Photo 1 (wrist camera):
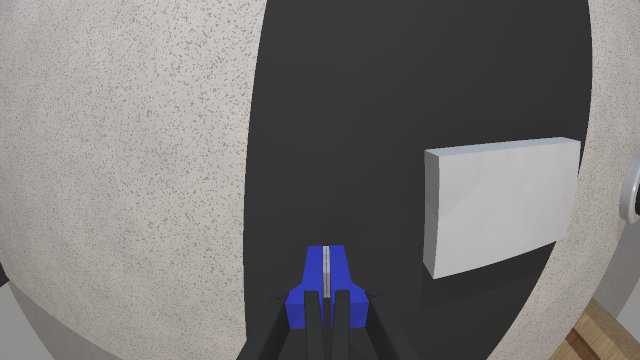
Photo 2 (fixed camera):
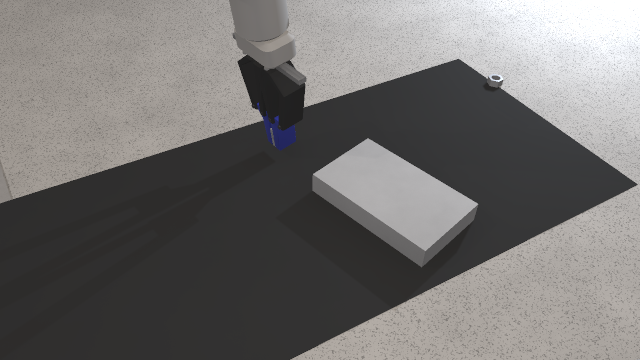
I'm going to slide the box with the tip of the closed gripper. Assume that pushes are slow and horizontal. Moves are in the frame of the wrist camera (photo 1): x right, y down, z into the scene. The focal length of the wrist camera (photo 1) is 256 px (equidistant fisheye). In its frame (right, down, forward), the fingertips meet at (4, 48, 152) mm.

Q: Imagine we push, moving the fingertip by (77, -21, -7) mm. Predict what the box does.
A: It slides along with almost no turn.

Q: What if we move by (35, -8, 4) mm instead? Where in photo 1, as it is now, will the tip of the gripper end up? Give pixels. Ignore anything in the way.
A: (381, 242)

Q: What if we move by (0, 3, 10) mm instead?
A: (325, 259)

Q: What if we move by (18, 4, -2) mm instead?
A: (355, 265)
